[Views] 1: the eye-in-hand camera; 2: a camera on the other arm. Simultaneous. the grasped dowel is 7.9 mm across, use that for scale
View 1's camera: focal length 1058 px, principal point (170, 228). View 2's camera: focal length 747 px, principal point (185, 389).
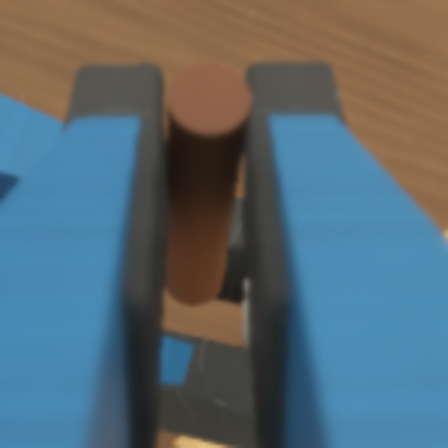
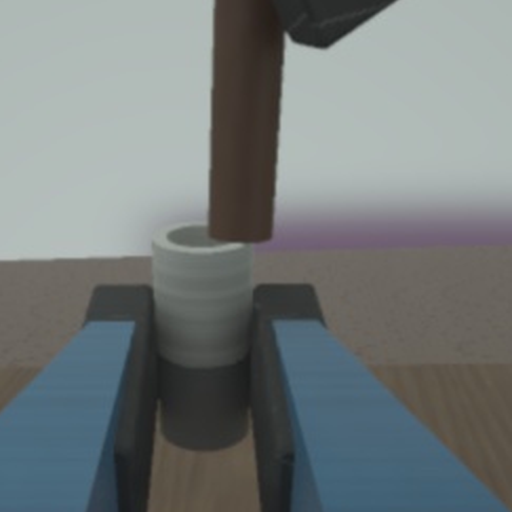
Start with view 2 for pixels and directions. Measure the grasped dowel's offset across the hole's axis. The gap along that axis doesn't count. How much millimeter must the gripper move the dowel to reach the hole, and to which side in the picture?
4.8 mm to the left

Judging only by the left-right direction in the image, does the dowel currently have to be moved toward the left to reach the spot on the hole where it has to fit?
Yes

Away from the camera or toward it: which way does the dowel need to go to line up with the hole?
away

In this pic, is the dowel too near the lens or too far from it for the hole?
Too near

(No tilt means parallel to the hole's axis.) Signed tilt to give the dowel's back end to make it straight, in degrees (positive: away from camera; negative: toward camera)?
-3.5°

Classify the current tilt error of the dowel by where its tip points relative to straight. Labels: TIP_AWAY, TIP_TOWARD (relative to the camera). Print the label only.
TIP_TOWARD

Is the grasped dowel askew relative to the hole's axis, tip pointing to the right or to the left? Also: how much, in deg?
left, 1.7°
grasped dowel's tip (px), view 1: (192, 278)
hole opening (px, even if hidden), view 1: (298, 285)
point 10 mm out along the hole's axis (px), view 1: (304, 251)
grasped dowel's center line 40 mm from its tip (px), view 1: (207, 113)
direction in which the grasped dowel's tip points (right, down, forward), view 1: [-0.02, 0.44, 0.90]
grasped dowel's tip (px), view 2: (240, 235)
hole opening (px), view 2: (202, 235)
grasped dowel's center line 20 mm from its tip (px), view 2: (248, 51)
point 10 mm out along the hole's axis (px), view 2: (202, 161)
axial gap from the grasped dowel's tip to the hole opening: 4.2 mm
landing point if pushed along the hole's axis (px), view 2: (239, 269)
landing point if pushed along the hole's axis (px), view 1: (193, 291)
